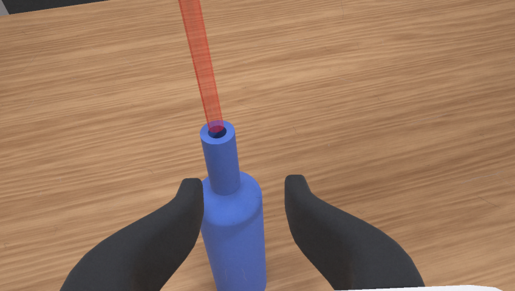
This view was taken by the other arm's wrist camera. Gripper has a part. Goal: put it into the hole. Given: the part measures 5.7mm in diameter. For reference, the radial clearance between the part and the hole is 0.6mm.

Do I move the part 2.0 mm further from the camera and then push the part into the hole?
No. Swing the part's back end 2.1° to the right, pivoting on its tip. Then make that move, and push it straight in.
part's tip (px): (216,127)
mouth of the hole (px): (217,131)
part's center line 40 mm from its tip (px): (194,26)
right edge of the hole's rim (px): (226,130)
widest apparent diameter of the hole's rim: 19 px
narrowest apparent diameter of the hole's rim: 13 px
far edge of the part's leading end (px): (215,121)
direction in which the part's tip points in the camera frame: [0.07, 0.70, 0.71]
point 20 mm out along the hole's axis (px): (210,89)
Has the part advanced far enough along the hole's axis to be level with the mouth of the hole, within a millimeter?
no
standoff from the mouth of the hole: 4.3 mm
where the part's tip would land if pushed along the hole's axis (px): (217,135)
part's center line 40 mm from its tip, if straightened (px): (199,25)
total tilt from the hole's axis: 2.1°
